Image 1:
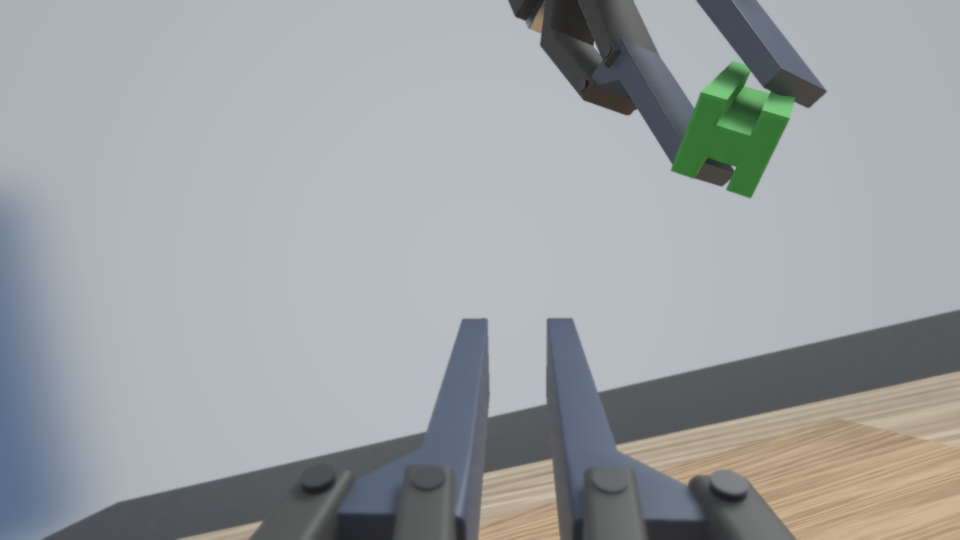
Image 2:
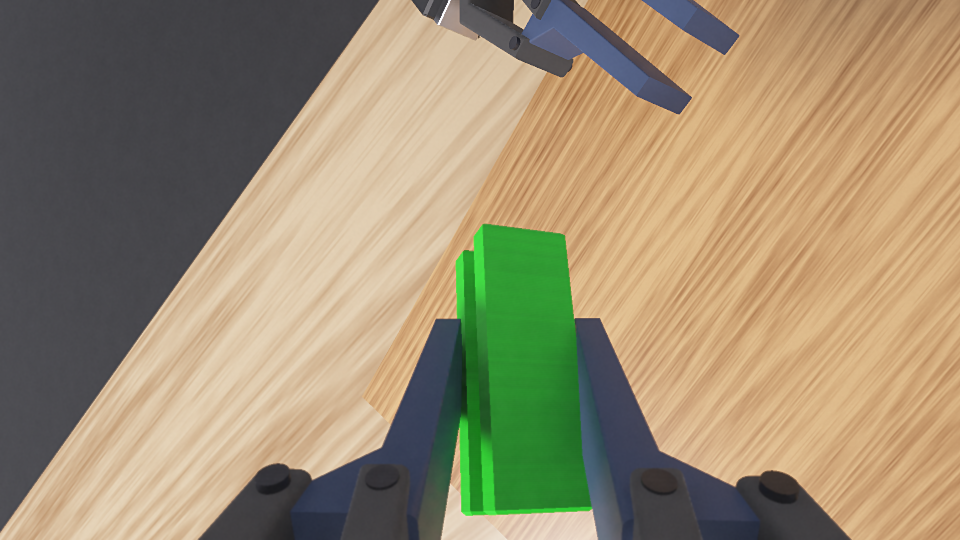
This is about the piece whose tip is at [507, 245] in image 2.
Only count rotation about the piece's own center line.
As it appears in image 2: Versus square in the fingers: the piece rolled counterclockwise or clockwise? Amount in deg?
22.7° clockwise
